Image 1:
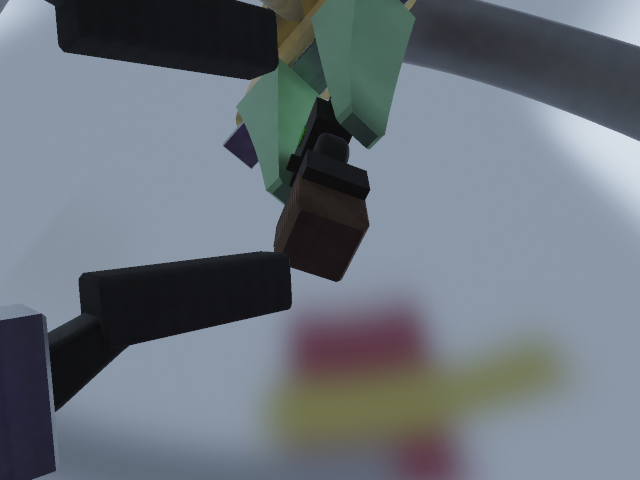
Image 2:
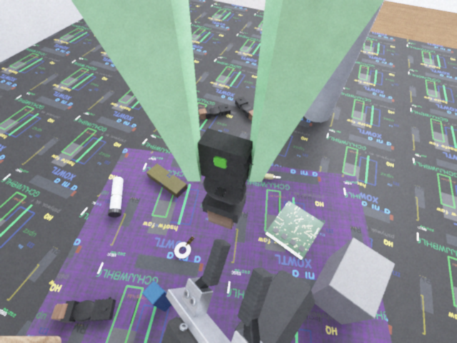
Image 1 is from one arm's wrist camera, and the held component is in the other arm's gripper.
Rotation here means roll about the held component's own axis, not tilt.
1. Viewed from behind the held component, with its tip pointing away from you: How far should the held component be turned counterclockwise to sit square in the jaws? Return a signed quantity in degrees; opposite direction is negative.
21
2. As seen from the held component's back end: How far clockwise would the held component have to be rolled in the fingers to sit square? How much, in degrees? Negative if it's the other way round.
-21
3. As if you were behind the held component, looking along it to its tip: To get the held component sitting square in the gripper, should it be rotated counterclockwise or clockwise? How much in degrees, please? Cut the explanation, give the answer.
counterclockwise, 21 degrees
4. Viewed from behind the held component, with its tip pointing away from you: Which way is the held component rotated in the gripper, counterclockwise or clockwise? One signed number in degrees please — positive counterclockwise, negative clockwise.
-21
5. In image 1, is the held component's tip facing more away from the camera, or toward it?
toward
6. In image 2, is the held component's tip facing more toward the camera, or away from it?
away
